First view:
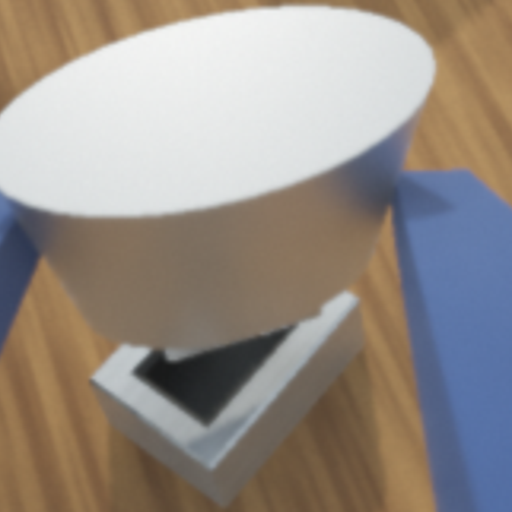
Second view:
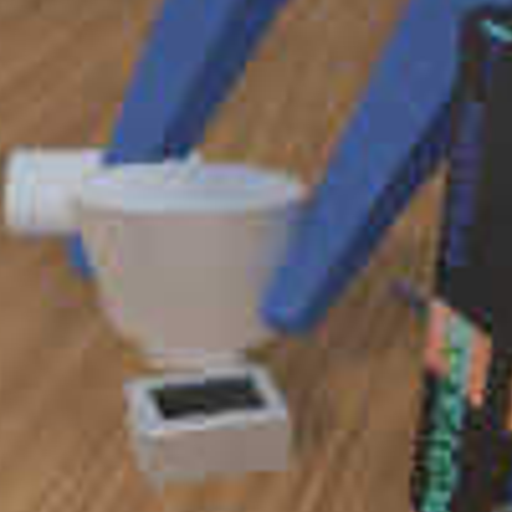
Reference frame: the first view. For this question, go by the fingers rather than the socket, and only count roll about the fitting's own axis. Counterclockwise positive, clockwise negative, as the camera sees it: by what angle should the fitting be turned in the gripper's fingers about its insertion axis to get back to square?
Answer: -18°
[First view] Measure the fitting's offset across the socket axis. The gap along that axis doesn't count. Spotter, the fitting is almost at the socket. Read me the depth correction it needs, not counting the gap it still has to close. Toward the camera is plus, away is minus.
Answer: -0.9 mm
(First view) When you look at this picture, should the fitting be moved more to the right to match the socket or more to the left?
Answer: left
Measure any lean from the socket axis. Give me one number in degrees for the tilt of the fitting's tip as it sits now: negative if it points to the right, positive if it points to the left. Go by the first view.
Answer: +5°
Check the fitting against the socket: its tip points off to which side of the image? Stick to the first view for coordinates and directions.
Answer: Left
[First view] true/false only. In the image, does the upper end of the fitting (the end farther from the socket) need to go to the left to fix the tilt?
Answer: true
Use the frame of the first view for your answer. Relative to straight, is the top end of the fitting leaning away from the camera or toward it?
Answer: It leans 2 degrees away from the camera.
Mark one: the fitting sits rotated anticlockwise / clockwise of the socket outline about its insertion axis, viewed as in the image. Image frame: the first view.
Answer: clockwise
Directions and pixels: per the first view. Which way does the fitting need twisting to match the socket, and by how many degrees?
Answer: Counterclockwise, 32°
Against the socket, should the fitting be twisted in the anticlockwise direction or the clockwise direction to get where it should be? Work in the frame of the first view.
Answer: anticlockwise
